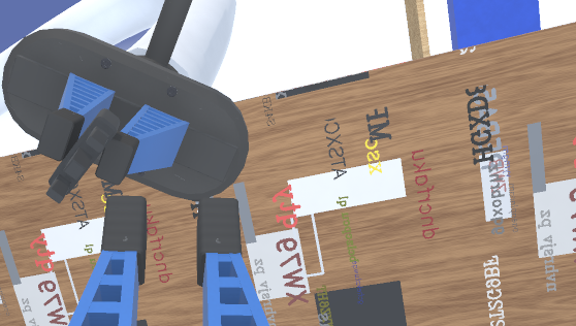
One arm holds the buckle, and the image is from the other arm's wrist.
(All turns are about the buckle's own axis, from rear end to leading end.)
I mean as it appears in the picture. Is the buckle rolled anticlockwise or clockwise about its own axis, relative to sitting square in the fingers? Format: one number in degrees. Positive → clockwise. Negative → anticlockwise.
+17

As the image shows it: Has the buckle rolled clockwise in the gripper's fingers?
Yes

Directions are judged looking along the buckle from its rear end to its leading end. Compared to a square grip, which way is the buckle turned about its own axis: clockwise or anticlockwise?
Anticlockwise
